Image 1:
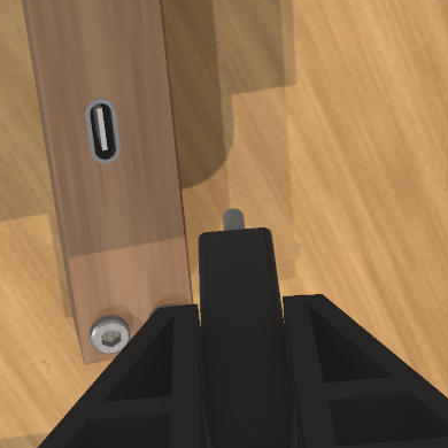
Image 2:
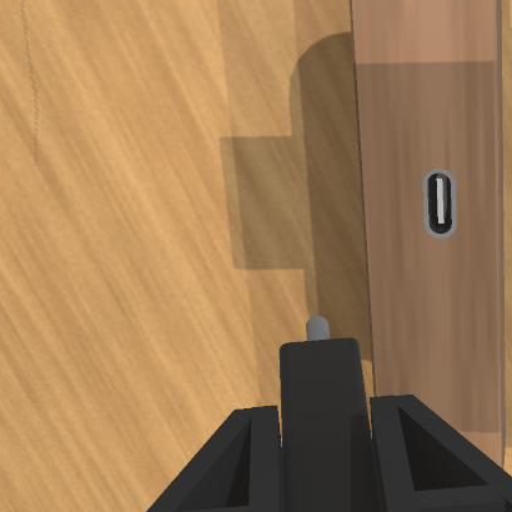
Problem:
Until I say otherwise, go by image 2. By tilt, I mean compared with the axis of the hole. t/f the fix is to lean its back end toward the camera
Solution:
false

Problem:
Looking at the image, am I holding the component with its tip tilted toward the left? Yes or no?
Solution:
Yes

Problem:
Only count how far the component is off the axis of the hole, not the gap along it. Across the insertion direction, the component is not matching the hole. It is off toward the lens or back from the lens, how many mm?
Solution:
Back from the lens, 3.4 mm.

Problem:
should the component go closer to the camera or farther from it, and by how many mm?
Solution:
closer to the camera, 3.4 mm

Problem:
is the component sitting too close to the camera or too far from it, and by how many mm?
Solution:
too far from the camera, 3.4 mm

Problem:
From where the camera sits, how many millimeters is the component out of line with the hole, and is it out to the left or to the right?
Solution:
9.8 mm, to the left
